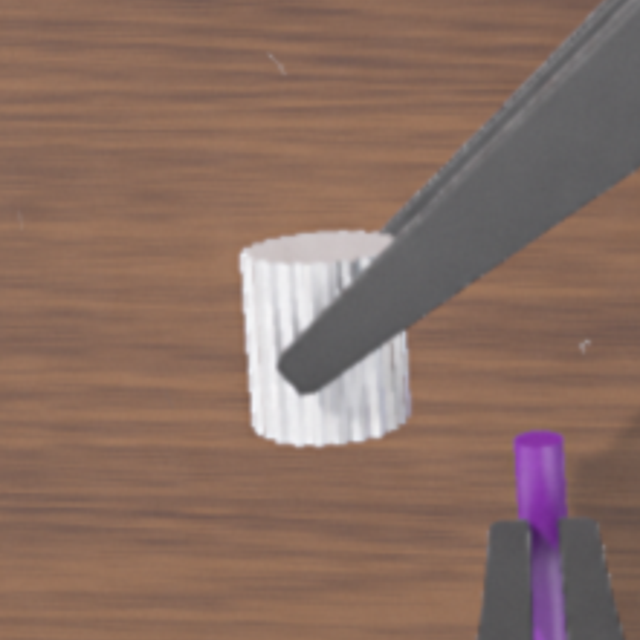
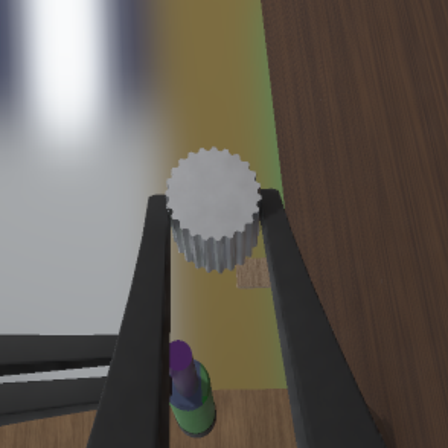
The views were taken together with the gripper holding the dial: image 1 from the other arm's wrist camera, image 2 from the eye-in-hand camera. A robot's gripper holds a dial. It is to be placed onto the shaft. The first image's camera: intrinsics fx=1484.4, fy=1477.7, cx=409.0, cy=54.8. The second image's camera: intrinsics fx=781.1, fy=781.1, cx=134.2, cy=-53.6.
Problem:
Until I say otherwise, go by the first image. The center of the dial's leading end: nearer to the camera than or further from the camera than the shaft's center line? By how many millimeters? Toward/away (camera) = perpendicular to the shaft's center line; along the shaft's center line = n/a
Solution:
Further, 11.4 mm
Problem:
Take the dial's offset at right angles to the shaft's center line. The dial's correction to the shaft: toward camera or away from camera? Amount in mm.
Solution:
Toward camera, 11.4 mm.
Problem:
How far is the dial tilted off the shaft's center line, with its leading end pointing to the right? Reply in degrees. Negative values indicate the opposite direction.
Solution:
0
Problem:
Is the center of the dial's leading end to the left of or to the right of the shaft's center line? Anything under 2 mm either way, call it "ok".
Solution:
Left
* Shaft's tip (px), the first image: (538, 439)
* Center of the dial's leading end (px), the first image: (332, 418)
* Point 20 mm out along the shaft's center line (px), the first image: (528, 267)
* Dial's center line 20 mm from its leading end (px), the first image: (321, 257)
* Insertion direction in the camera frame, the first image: [0.06, 0.99, 0.08]
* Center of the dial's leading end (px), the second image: (215, 228)
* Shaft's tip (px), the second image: (178, 355)
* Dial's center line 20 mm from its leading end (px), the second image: (212, 194)
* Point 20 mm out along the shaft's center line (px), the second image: (171, 332)
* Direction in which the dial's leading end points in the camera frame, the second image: [0.11, 0.62, 0.78]
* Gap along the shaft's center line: 0.2 mm
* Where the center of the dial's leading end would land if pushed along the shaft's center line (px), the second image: (215, 228)
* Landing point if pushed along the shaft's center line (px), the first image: (332, 419)
